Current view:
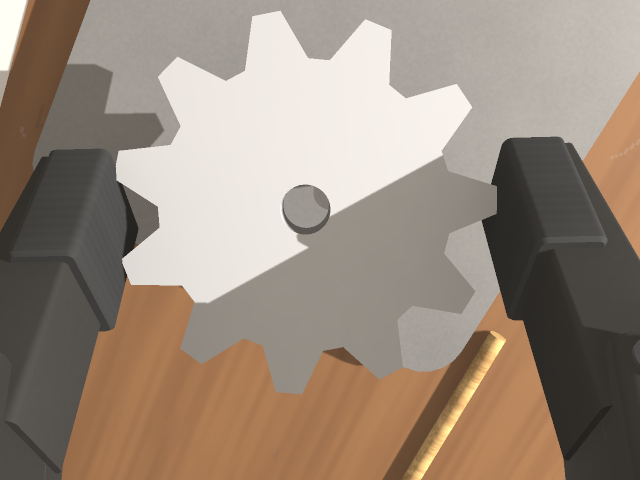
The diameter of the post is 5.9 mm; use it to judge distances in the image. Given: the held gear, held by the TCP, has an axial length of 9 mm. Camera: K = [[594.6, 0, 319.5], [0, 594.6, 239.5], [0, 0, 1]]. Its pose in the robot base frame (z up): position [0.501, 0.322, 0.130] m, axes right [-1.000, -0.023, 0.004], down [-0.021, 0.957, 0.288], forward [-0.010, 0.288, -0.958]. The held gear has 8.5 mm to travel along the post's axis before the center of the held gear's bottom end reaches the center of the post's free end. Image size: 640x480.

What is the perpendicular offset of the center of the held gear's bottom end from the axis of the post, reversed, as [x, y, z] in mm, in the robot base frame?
[-4.0, 0.0, 0.0]
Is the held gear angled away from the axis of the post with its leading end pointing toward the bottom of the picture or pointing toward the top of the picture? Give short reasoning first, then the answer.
Leading end at (306, 205)
10 mm back along its center line: (305, 210)
If it were straight, that would be at (304, 222)
The difference has a component of 11.6 px toward the top of the picture
At about 7.04 px/mm, that's 11.6 / 7.04 = 1.6 mm
Its tail end leans asin(1.6 / 10) = 9° that way, so its leading end points toward the bottom of the picture
Answer: down
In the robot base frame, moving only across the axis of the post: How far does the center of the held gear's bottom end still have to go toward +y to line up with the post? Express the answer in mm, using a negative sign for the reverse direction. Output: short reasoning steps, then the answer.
Move to the right ≈ 4.0 mm, along [-1.00, -0.02, 0.00]
Move toward the bottom of the picture ≈ 0.0 mm, along [-0.02, 1.00, 0.00]
y: 4.0 × -0.02 + 0.0 × 1.0 = -0.1 mm
Answer: -0.1
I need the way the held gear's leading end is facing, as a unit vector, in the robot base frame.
[0.00, 0.16, -0.99]
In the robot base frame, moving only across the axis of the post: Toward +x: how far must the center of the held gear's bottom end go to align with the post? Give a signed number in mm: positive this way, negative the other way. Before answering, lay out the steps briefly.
Move to the right ≈ 4.0 mm, along [-1.00, -0.02, 0.00]
Move toward the bottom of the picture ≈ 0.0 mm, along [-0.02, 1.00, 0.00]
x: 4.0 × -1.0 + 0.0 × -0.02 = -4.0 mm
Answer: -4.0
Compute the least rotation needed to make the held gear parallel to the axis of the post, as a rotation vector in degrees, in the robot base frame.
[-9, 0, 0]
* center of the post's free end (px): (330, 193)
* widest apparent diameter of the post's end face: 25 px
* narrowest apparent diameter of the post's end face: 24 px
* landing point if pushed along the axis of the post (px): (307, 193)
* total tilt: 9°
